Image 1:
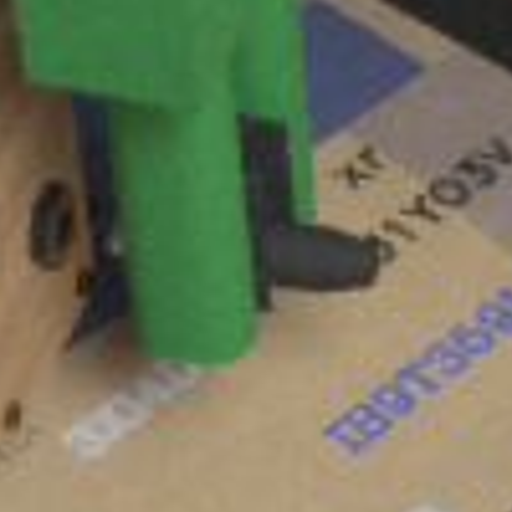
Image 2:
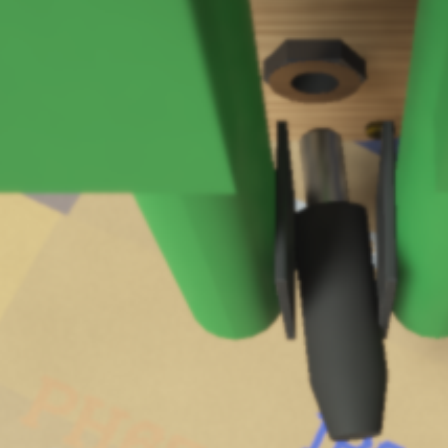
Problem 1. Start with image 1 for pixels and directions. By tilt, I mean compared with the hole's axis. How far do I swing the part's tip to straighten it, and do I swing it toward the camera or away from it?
4°, away from the camera
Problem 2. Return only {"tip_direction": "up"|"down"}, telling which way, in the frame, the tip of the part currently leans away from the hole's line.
{"tip_direction": "down"}
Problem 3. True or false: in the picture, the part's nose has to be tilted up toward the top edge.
True
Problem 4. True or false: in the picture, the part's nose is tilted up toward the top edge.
False
